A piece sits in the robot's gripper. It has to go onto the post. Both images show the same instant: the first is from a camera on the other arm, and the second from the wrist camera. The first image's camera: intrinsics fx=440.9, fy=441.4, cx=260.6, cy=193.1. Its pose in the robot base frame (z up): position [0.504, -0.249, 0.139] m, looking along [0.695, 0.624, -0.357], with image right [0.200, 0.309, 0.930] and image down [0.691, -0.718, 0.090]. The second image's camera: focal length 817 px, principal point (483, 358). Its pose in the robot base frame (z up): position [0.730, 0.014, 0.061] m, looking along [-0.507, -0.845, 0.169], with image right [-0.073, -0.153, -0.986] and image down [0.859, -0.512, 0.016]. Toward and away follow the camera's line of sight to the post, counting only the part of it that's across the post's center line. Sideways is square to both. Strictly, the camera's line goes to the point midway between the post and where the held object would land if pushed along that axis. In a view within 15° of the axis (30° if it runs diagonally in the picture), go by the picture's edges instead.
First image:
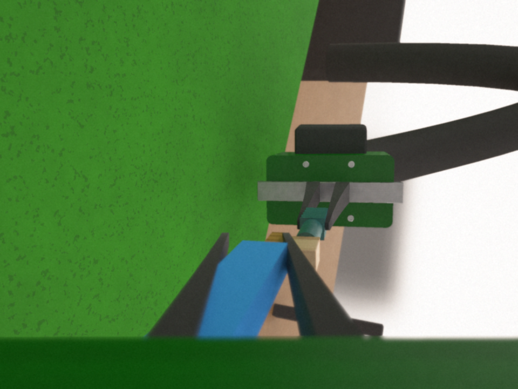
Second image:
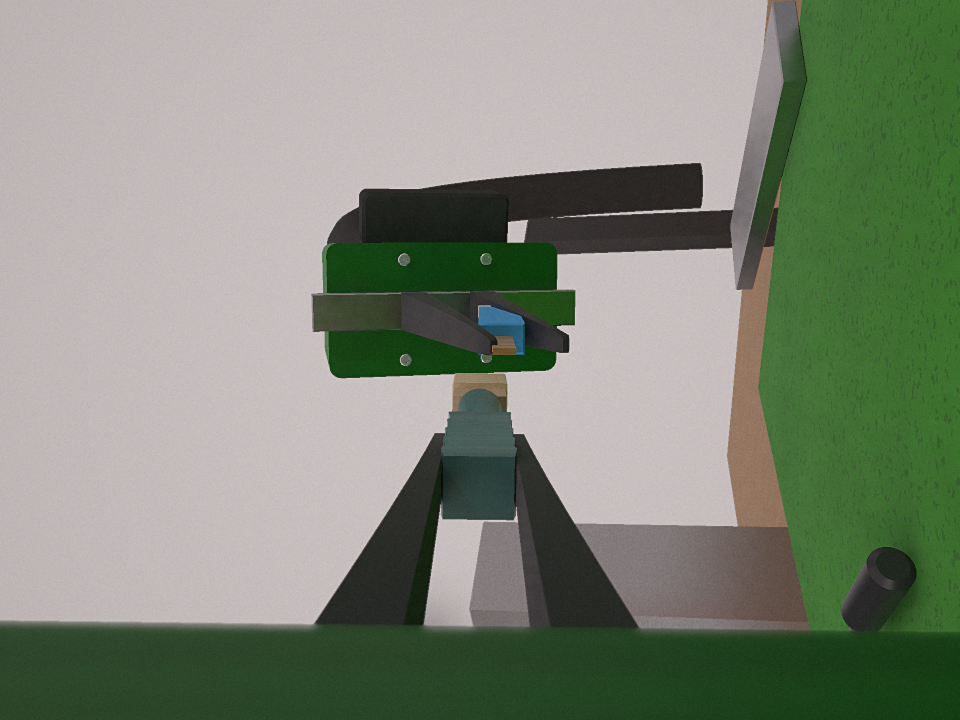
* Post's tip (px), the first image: (280, 234)
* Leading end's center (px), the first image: (297, 261)
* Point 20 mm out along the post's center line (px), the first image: (288, 223)
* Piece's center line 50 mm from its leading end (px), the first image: (311, 230)
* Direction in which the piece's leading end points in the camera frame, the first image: [-0.21, 0.14, -0.97]
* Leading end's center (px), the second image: (480, 389)
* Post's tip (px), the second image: (504, 351)
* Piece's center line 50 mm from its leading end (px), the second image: (479, 435)
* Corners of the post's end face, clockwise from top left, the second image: (492, 348), (516, 348), (516, 354), (492, 354)
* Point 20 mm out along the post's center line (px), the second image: (506, 363)
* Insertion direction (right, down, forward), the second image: [0.00, -0.14, 0.99]
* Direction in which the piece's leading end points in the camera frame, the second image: [0.00, -0.14, 0.99]
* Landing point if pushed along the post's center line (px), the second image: (480, 389)
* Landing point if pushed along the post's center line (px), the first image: (297, 262)

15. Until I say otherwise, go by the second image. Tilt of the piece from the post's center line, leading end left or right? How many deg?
0°

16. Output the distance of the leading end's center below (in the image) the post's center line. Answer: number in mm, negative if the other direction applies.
9.6

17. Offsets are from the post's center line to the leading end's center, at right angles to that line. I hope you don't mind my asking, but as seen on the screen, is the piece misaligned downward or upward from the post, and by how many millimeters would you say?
Downward, 9.6 mm

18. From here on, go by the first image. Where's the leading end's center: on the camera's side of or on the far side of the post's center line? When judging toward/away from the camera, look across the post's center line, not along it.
Far side

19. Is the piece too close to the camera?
No.
